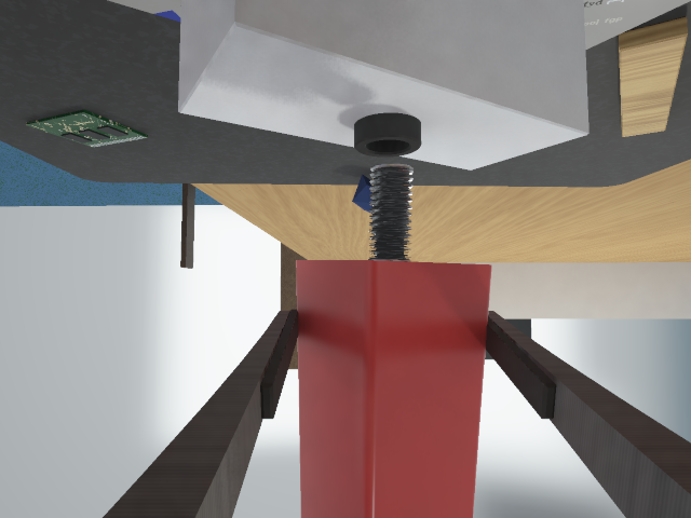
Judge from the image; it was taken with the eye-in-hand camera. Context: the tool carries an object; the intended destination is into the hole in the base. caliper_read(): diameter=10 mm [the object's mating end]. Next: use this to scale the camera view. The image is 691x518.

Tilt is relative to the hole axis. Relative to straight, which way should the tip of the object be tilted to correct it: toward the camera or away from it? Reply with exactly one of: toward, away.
away

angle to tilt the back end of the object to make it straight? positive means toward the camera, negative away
+3°

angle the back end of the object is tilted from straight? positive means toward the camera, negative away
-3°

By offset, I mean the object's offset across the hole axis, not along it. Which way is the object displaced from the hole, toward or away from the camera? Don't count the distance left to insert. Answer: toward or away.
toward

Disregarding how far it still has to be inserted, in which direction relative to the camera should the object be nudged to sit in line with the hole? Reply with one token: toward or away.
away

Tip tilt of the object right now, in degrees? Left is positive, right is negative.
-2°

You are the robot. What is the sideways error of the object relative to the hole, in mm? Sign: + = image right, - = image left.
+1.0 mm

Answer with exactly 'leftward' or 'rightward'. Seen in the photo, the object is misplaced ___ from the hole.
rightward

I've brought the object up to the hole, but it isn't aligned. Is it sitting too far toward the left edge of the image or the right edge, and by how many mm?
The right edge, 1.0 mm
